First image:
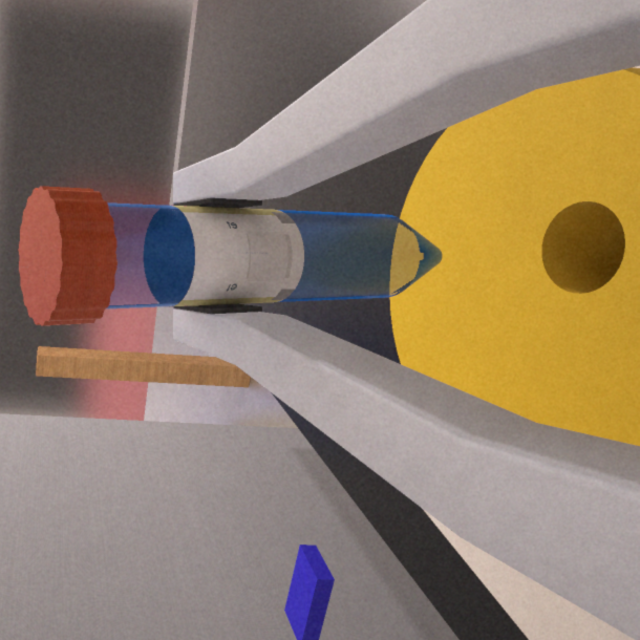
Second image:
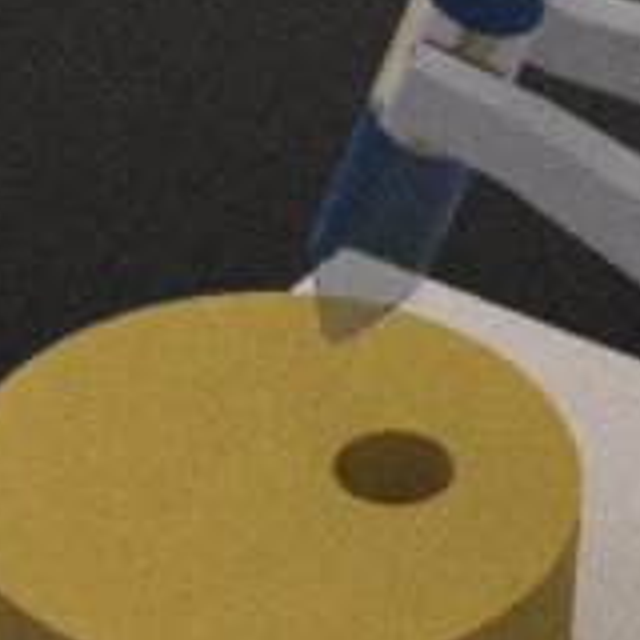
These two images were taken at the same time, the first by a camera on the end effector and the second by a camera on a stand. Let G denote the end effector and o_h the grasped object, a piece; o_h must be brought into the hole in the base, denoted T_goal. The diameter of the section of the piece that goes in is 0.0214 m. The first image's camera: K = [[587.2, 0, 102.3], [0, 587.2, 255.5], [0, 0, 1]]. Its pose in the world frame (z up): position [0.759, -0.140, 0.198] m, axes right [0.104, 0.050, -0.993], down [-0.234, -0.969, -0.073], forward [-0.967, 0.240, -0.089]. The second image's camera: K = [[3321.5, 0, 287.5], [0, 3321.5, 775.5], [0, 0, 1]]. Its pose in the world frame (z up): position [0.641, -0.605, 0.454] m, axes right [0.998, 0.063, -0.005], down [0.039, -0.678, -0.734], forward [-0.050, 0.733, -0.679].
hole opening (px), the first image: [580, 247]
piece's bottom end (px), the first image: [433, 256]
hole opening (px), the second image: [394, 467]
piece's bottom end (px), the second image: [334, 333]
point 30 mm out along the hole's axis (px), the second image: [396, 339]
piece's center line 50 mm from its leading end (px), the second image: [420, 137]
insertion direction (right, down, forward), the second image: [0.01, 0.73, 0.68]
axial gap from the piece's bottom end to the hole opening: 32.3 mm
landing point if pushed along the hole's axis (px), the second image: [333, 471]
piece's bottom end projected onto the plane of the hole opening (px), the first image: [543, 264]
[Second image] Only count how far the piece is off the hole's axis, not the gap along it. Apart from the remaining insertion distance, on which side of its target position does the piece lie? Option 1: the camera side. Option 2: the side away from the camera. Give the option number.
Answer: 1
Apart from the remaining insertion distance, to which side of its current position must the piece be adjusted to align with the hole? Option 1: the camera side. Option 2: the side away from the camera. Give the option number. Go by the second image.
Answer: 2
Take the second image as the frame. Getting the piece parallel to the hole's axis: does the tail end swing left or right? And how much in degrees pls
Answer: left, 17°
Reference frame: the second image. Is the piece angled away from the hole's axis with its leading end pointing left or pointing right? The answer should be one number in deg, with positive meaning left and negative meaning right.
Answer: 17
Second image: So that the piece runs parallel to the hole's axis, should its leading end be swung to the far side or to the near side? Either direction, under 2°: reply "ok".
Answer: near side
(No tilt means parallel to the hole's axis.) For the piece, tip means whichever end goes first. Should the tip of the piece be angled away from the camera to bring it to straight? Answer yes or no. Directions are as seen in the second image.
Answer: no
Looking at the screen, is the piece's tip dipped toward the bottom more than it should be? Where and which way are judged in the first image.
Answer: No
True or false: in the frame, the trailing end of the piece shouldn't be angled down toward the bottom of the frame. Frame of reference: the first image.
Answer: True
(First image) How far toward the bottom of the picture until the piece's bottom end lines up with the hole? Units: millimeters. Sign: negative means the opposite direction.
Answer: -5.3
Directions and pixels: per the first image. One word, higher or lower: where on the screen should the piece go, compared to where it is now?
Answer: higher
